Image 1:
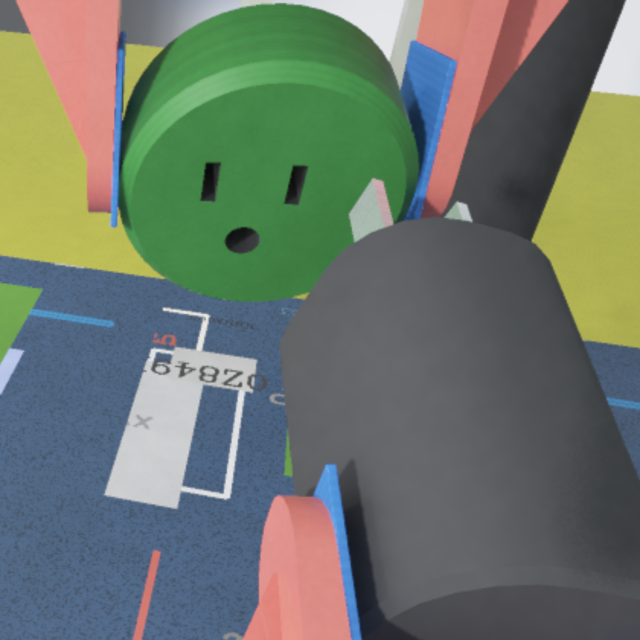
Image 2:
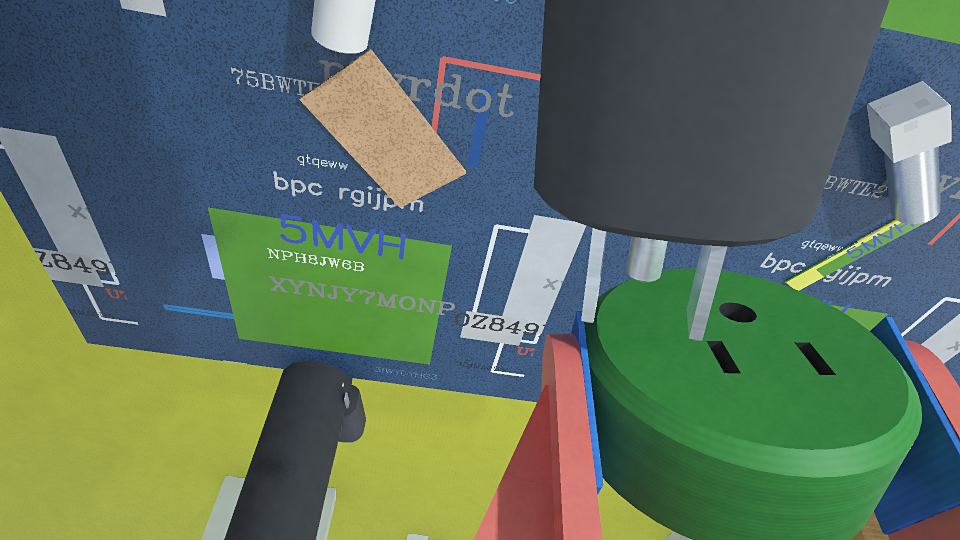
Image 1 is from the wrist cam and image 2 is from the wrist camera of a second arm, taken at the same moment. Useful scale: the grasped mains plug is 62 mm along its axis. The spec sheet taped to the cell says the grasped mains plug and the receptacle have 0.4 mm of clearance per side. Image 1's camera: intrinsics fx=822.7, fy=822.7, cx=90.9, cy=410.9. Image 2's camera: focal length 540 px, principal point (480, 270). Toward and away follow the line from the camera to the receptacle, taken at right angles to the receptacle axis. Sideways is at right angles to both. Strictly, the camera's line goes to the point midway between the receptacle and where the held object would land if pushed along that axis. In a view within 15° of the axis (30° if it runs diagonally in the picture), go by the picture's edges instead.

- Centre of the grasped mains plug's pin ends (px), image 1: (386, 234)
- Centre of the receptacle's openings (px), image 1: (247, 211)
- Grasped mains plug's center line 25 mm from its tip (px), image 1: (418, 367)
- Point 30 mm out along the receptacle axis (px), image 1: (260, 358)
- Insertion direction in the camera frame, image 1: [0.06, -0.80, 0.60]
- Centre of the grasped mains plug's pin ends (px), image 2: (641, 297)
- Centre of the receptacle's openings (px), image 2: (753, 334)
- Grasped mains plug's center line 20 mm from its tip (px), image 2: (668, 152)
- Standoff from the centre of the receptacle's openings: 8.8 mm
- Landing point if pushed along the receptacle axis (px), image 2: (631, 348)
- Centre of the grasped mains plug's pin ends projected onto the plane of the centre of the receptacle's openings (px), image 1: (377, 195)
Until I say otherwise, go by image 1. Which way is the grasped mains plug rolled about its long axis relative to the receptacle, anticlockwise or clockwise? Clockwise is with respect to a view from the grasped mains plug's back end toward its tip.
Clockwise
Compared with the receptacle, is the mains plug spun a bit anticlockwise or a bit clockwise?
clockwise
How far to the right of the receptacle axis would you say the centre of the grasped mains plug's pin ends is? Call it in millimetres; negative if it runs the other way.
19.0
